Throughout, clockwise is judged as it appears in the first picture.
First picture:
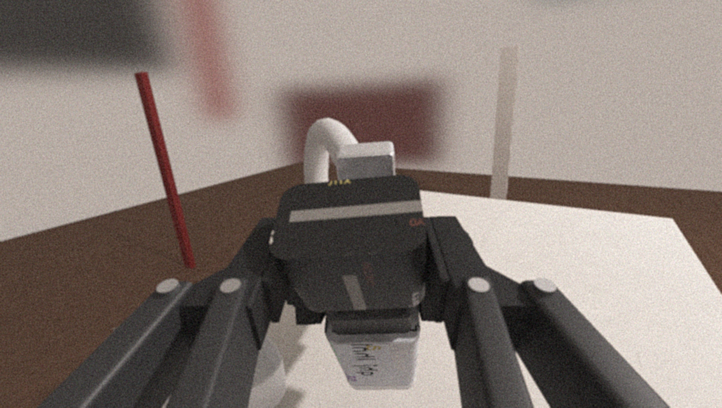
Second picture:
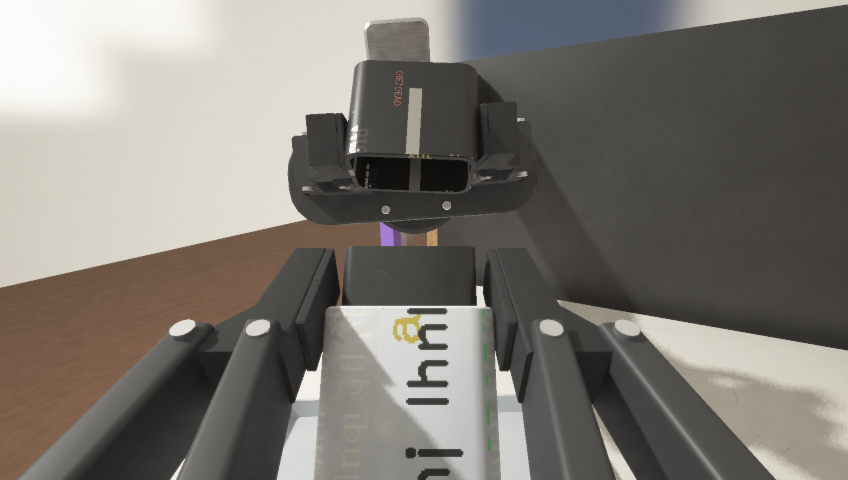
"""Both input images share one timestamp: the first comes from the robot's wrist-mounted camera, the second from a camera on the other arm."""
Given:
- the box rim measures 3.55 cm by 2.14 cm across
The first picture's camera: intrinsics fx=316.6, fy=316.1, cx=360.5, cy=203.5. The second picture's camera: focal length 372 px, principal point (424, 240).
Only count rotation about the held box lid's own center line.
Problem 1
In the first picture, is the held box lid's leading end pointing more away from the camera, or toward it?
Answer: Away

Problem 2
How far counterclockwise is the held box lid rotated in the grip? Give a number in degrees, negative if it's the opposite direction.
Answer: 0
